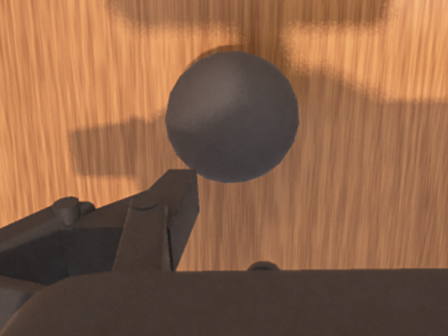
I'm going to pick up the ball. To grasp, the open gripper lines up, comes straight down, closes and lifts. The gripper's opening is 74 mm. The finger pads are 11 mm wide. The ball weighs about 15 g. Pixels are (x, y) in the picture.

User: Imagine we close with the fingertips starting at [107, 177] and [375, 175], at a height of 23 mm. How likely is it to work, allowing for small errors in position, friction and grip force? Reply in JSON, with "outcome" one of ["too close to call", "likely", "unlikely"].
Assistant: {"outcome": "unlikely"}
